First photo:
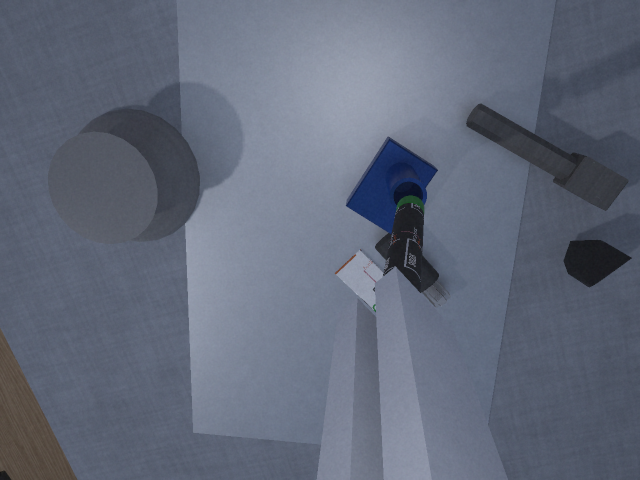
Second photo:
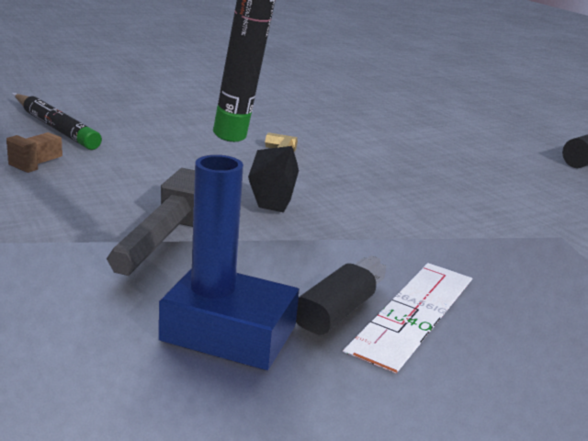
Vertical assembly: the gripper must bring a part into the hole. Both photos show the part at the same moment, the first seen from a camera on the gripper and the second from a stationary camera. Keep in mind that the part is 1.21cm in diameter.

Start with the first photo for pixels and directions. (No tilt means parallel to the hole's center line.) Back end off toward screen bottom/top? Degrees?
Toward screen bottom, 6°
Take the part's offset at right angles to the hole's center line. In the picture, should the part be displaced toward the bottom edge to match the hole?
No
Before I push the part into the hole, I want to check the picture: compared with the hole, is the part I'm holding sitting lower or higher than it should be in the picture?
lower
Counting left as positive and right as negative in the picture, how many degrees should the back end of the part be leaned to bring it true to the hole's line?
-7°
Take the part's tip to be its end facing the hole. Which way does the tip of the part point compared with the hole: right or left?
Right
